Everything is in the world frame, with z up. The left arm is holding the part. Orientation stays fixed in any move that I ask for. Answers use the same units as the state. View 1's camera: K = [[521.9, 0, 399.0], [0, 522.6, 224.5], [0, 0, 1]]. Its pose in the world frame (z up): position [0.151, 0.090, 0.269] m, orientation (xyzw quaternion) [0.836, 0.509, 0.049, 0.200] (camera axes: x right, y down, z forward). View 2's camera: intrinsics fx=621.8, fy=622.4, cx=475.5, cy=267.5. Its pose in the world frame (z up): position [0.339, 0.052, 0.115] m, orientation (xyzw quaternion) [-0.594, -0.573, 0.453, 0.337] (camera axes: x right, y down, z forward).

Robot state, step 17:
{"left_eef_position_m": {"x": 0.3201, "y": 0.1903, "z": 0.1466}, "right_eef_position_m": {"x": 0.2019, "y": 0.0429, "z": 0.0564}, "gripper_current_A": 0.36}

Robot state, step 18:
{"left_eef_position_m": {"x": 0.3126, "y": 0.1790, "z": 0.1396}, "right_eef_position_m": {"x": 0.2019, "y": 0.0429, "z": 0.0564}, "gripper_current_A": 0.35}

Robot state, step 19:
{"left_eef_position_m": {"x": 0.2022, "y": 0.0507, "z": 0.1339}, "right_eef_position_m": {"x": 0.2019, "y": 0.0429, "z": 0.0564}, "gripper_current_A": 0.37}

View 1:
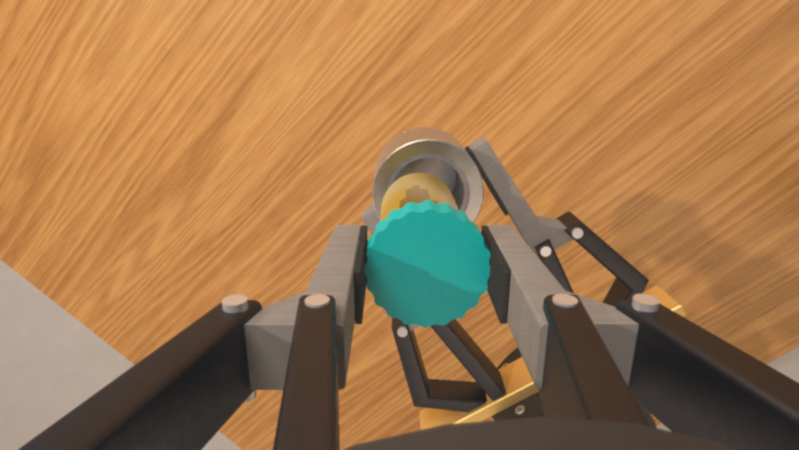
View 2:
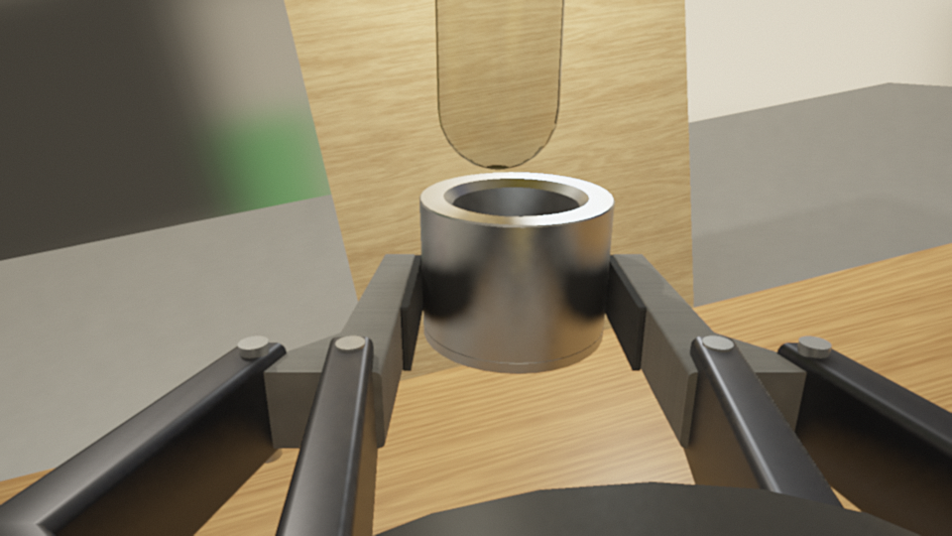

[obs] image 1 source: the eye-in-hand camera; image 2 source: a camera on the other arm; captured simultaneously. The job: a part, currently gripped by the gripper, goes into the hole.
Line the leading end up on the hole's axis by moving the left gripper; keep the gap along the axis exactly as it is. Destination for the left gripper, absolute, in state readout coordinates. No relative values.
{"x": 0.2041, "y": 0.0549, "z": 0.1332}
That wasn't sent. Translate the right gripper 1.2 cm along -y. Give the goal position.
{"x": 0.2019, "y": 0.0309, "z": 0.0564}
